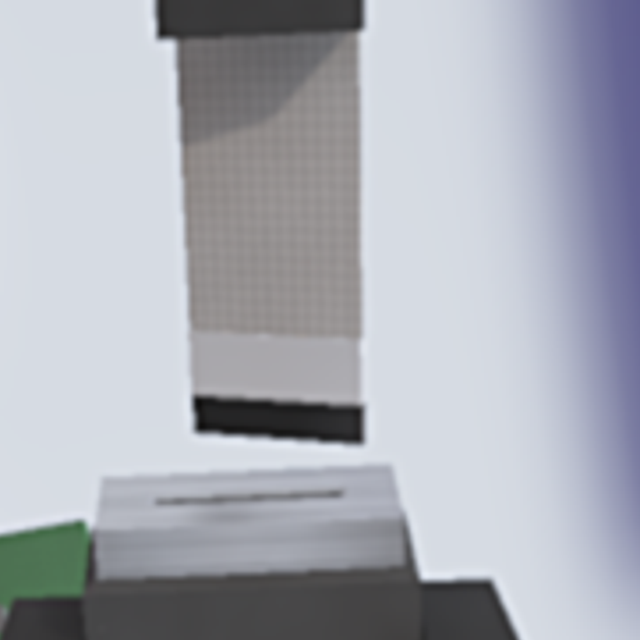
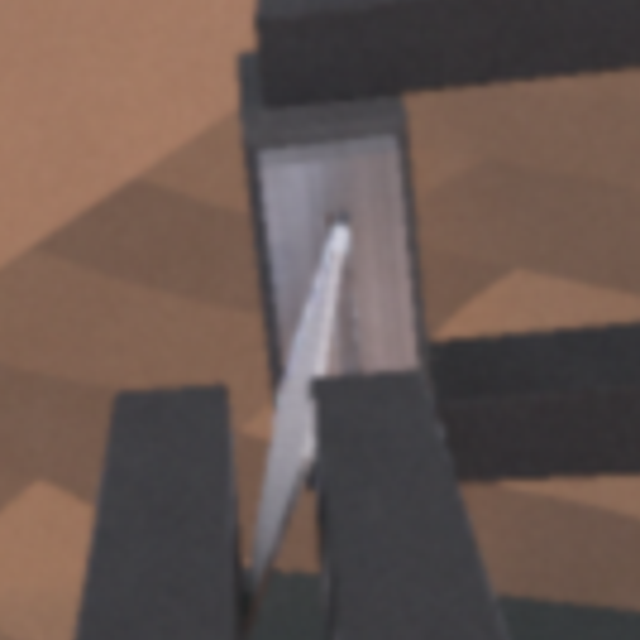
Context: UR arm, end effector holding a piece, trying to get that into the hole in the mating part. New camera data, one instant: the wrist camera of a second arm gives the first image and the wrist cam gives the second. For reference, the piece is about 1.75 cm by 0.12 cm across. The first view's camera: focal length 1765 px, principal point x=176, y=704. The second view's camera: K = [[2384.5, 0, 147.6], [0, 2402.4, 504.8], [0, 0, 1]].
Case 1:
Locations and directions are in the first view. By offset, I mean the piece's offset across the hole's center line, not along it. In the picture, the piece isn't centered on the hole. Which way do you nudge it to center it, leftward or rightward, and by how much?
Leftward, 3 mm
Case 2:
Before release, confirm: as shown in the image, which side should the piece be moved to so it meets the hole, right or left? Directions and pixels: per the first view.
Left
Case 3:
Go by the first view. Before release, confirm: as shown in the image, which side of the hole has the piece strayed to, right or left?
Right
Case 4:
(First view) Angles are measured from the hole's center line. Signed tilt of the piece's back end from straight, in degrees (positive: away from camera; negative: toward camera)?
+6°
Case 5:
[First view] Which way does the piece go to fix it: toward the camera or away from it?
Toward the camera, 3 mm.
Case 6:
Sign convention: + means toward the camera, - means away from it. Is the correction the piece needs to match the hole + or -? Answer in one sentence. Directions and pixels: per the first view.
The correction is +.
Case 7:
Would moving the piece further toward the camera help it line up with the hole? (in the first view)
Yes
